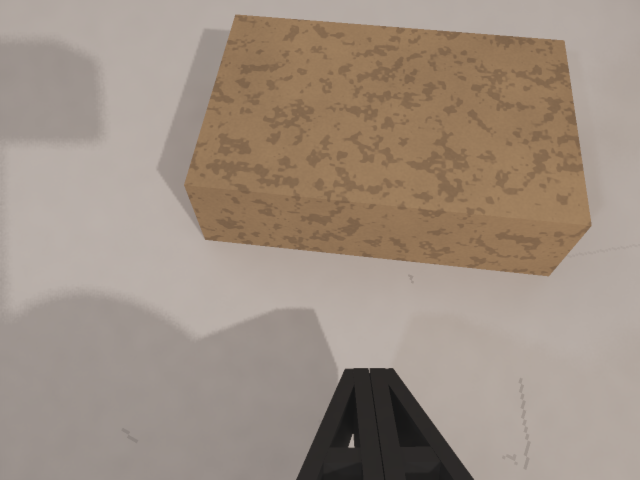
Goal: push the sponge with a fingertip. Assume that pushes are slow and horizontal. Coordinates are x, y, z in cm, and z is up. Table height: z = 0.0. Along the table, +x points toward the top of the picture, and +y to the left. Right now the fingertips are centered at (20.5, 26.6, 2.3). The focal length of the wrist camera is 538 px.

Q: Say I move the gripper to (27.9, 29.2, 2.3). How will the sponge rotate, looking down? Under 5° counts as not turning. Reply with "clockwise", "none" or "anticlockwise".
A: clockwise

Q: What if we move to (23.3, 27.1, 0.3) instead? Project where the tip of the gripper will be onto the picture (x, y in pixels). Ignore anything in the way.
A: (339, 308)
